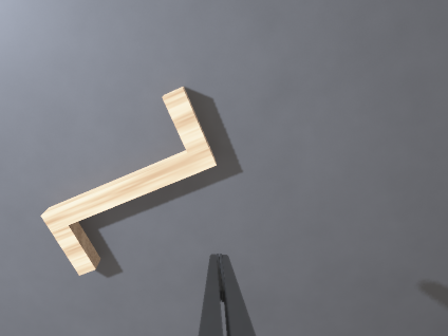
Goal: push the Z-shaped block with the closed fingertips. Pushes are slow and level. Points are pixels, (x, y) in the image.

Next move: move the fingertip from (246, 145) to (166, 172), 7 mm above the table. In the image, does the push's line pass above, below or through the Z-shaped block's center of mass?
Through it

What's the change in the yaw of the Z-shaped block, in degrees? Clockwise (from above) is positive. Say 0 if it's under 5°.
0
